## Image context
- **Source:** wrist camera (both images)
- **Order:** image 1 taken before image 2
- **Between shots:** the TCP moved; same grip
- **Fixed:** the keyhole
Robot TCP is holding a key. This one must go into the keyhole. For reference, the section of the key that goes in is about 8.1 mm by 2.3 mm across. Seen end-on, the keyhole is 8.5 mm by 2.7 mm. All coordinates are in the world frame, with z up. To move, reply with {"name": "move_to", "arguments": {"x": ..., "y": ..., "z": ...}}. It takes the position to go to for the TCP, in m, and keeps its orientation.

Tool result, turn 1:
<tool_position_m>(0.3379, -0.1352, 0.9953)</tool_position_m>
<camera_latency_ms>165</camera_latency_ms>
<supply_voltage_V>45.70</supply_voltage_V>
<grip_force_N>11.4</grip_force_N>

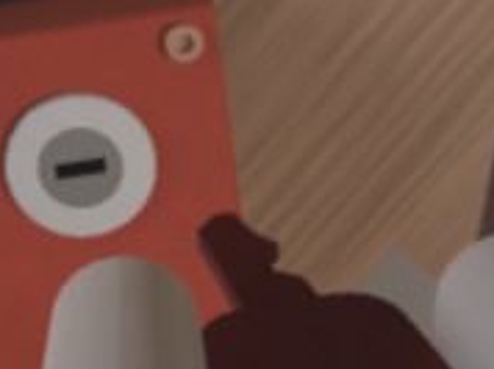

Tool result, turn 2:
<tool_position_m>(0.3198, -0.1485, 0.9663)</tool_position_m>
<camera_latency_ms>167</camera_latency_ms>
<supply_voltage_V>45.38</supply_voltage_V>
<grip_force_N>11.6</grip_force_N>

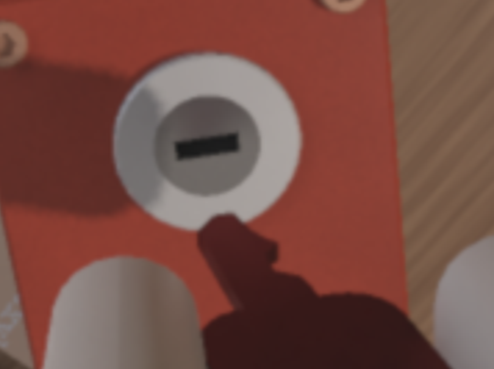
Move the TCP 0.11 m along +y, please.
{"name": "move_to", "arguments": {"x": 0.3198, "y": -0.0385, "z": 0.9663}}

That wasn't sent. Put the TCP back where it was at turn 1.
{"name": "move_to", "arguments": {"x": 0.3379, "y": -0.1352, "z": 0.9953}}
